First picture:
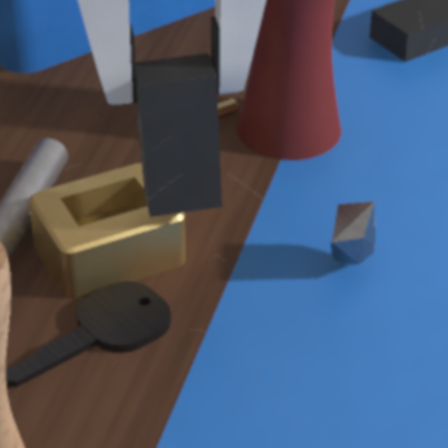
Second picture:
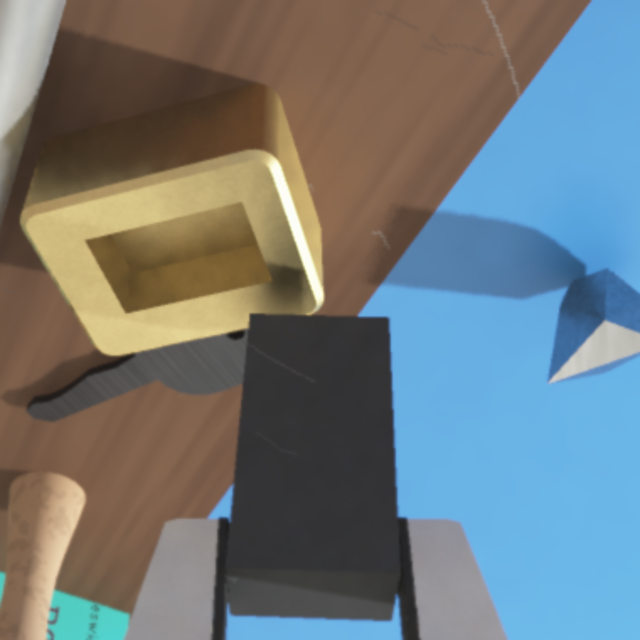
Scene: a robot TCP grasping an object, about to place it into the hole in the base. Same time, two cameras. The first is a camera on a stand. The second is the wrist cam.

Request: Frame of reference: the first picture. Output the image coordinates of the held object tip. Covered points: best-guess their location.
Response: (182, 199)

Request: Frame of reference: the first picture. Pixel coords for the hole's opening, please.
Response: (107, 201)

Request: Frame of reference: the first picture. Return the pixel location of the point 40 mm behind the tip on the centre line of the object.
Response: (175, 93)

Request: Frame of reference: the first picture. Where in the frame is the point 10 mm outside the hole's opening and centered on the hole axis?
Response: (106, 176)

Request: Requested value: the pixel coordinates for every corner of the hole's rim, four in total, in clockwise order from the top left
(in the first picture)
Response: (60, 198), (135, 176), (155, 204), (78, 226)

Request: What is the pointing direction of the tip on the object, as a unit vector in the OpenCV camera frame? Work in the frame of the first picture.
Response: [0.04, 0.76, 0.65]

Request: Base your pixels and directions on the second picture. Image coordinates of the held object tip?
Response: (318, 342)

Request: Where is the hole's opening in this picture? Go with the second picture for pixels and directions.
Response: (180, 261)

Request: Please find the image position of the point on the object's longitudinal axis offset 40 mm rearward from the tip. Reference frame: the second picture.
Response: (313, 543)

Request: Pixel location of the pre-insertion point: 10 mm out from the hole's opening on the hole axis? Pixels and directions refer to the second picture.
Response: (175, 302)

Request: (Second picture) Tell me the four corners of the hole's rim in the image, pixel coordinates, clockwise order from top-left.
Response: (84, 240), (242, 201), (272, 281), (125, 314)

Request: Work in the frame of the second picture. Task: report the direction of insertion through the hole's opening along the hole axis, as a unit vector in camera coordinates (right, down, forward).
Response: [0.00, -0.76, 0.65]

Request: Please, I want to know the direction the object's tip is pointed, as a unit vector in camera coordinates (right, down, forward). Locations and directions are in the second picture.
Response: [0.04, -0.77, 0.64]

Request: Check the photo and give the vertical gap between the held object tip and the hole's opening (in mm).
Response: 6.5 mm

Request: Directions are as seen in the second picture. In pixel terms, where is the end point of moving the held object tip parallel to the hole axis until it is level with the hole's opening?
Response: (317, 316)

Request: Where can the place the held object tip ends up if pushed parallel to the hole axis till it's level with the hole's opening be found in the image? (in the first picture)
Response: (183, 216)

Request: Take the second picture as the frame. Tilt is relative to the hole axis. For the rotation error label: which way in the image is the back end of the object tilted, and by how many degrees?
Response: Left, 2°

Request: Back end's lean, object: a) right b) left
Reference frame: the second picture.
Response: b

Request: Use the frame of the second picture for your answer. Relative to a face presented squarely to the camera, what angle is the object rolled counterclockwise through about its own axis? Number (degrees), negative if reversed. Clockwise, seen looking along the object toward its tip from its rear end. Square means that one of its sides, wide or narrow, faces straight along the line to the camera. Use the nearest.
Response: 0

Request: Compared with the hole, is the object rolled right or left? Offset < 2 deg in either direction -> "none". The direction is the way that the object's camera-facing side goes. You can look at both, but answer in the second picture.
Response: right

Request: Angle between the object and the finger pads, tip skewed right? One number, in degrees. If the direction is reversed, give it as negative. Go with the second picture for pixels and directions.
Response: 2

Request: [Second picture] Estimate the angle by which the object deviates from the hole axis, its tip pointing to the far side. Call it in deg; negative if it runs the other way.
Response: -1

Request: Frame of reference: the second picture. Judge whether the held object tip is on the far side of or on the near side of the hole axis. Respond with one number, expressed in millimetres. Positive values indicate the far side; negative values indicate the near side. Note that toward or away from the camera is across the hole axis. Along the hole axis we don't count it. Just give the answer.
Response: 10.7

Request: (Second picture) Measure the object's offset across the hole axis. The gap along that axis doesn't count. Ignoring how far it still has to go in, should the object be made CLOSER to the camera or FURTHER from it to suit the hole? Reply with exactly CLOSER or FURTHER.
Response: CLOSER
